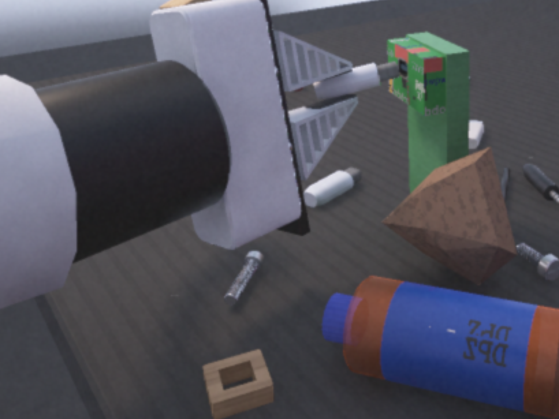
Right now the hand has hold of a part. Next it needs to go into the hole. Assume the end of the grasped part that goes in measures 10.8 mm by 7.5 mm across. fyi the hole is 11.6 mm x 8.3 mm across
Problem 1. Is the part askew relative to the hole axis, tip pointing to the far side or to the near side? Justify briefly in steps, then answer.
If it were straight, the part would be seen about 68° from end-on
It's seen about 84° from end-on
Its tail end leans 84 - 68 = 16° to the far side, so its tip points to the near side
Answer: Near side

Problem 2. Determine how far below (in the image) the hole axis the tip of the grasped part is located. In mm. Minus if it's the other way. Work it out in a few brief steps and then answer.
Tip at (397, 69), hole at (402, 68)
Gap along the axis ≈ 3.0 mm
Pushed straight in, it lands at (402, 68)
Its miss has a component of 0.1 px toward the bottom of the picture
Scale that way ≈ 1.97 px/mm
Offset = 0.1 / 1.97 = 0.1 mm
Answer: +0.1

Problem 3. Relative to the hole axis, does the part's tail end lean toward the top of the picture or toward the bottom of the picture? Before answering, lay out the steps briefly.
Tip at (397, 69)
30 mm back along its center line: (339, 83)
If it were straight, that would be at (340, 76)
The difference has a component of 6.8 px toward the bottom of the picture
At about 2.02 px/mm, that's 6.8 / 2.02 = 3.4 mm
Its tail end leans asin(3.4 / 30) = 7° that way, so its tip points toward the top of the picture
Answer: Down
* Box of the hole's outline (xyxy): [398, 59, 407, 77]
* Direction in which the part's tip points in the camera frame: [0.96, -0.25, 0.11]
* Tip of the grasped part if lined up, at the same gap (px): (397, 68)
